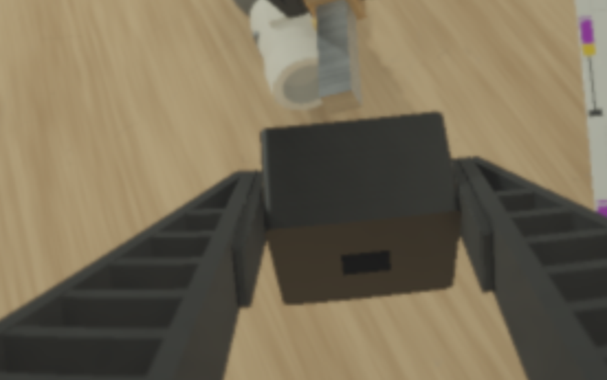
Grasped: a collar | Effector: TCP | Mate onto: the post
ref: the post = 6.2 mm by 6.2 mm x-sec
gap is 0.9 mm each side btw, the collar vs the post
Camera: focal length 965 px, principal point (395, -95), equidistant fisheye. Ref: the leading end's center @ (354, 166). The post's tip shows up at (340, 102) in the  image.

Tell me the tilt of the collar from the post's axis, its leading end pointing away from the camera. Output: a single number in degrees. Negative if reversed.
0.8
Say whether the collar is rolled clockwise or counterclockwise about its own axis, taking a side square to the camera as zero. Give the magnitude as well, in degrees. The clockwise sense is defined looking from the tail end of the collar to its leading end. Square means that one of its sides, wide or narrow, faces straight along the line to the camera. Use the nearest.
Clockwise, 1.4 degrees
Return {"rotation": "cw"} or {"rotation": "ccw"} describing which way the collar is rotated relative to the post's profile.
{"rotation": "cw"}
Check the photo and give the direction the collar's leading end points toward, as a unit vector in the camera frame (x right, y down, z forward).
[-0.12, -0.68, 0.72]
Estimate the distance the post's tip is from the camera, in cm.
17.8 cm
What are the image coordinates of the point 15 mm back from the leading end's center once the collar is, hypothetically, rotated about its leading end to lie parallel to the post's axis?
(359, 242)
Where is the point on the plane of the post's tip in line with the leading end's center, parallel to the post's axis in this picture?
(350, 100)
